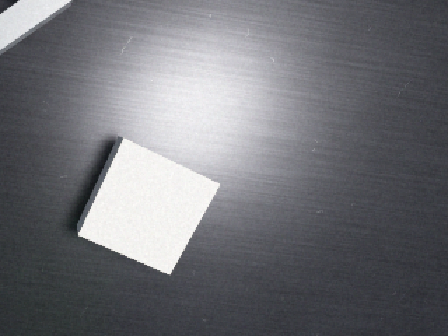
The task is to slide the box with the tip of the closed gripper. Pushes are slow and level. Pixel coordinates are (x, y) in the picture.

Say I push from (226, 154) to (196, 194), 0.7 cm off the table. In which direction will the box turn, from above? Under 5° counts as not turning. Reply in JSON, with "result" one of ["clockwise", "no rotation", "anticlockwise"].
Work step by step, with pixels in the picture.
In the picture, it goes mostly down.
The center of mass is at (144, 206).
The push's line passes right of the center of mass.
Pushing down, right of the center of mass, turns it clockwise.
Answer: {"result": "clockwise"}
